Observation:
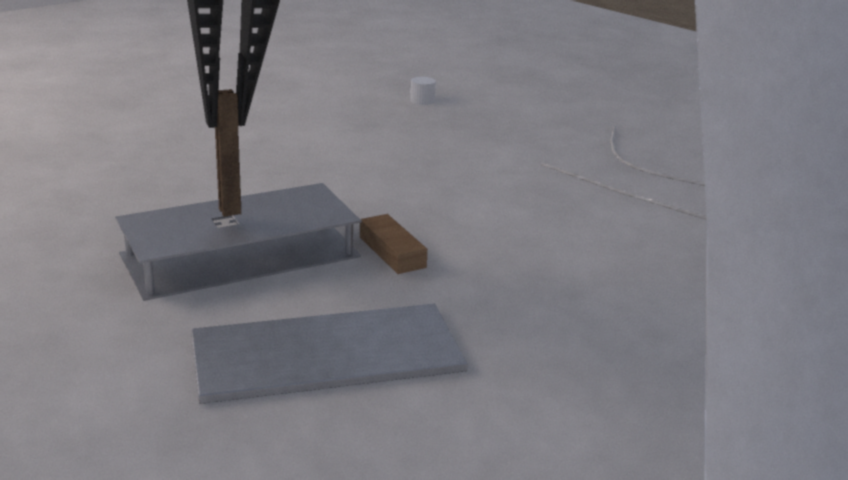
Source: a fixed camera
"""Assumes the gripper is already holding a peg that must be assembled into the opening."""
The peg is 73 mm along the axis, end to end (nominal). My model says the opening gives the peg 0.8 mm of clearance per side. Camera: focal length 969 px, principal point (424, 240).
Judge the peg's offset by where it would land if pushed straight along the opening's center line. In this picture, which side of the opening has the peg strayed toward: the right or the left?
It has strayed toward the right.
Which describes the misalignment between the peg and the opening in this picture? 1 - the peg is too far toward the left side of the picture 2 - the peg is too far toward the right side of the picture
2
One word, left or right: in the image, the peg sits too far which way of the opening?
right
